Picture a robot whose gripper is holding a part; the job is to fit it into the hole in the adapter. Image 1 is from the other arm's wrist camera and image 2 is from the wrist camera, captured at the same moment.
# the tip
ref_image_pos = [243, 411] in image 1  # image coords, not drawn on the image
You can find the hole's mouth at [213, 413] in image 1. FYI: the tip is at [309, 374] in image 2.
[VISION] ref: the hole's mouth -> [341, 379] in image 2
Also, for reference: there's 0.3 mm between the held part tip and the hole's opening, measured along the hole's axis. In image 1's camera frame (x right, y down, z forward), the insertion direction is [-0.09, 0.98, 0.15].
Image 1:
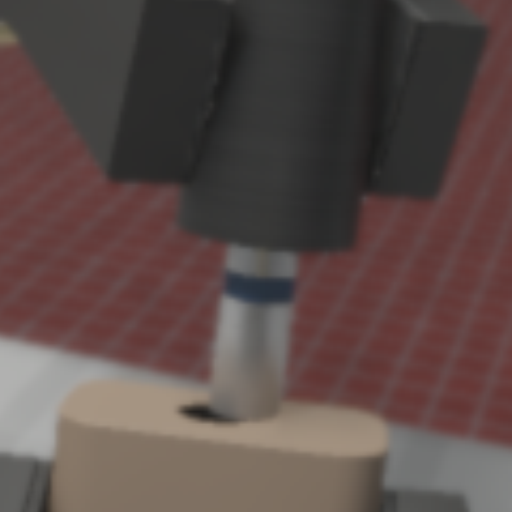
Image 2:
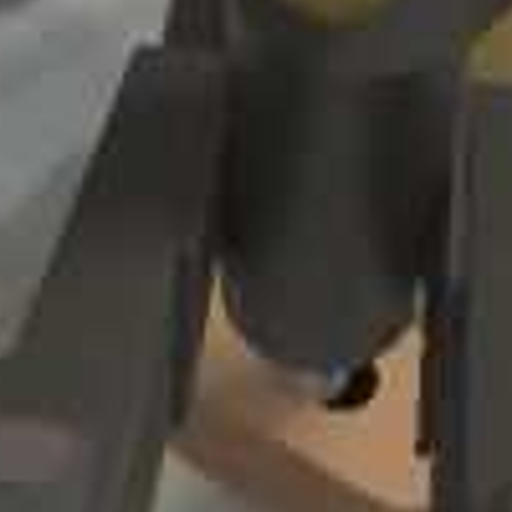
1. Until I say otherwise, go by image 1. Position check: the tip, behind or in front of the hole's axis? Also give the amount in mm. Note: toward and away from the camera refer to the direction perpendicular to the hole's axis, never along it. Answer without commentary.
1 mm behind
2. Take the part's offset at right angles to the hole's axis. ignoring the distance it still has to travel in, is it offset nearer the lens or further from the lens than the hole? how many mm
further from the lens, 1 mm
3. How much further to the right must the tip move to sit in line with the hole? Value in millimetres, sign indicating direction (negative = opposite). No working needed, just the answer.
-2
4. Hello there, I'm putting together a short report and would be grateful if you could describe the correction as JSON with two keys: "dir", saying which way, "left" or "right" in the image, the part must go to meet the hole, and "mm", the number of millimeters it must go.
{"dir": "left", "mm": 2}
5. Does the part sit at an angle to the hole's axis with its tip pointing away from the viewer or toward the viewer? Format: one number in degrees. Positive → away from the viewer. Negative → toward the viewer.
1.9
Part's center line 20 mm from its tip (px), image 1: [272, 177]
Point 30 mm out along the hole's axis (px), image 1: [251, 54]
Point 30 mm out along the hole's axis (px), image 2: [369, 199]
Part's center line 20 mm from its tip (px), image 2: [323, 253]
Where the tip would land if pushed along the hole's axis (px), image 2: [309, 375]
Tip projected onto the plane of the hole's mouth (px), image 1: [243, 413]
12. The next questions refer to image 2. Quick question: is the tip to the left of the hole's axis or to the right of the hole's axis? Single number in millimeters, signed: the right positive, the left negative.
-3
